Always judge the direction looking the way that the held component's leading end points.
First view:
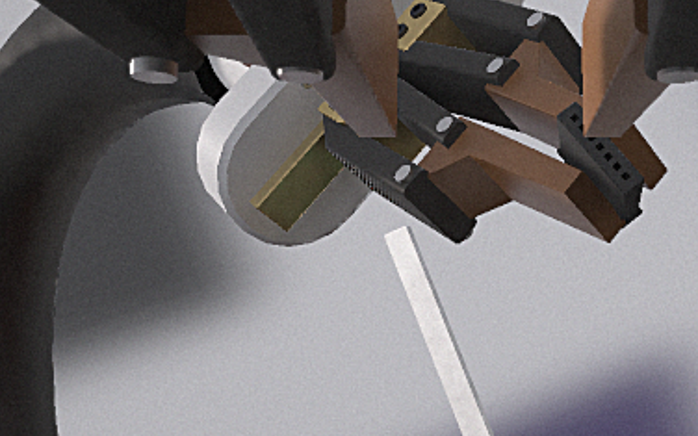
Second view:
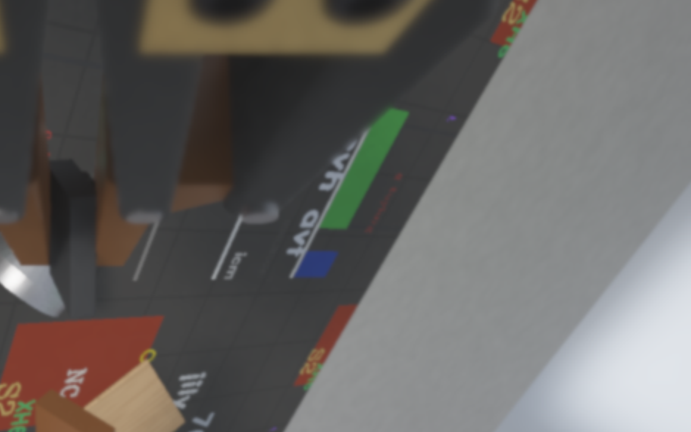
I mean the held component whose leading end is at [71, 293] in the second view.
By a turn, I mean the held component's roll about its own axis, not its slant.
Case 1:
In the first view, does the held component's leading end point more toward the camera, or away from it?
toward
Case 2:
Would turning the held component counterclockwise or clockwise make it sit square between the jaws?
clockwise
